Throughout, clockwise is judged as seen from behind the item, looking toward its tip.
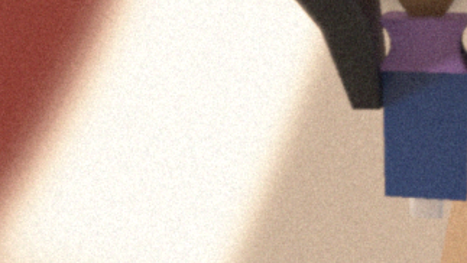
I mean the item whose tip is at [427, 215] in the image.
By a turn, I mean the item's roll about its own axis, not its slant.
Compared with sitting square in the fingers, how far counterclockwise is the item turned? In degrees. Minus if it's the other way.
-7.7
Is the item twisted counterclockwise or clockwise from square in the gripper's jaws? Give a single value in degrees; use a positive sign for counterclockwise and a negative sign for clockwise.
-7.7
